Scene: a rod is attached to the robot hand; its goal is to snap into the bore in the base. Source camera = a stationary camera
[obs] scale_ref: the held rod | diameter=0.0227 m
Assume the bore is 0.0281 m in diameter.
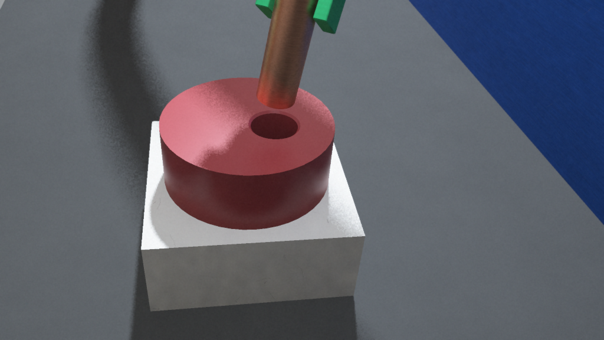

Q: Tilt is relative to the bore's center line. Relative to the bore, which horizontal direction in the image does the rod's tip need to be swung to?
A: Right

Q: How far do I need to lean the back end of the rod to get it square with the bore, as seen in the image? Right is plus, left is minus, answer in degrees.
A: -9°

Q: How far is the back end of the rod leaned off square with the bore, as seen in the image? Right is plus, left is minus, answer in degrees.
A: 9°

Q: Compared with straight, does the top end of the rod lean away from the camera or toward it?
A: toward

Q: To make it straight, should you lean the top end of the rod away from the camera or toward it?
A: away

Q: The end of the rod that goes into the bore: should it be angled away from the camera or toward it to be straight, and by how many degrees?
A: Toward the camera, 3°
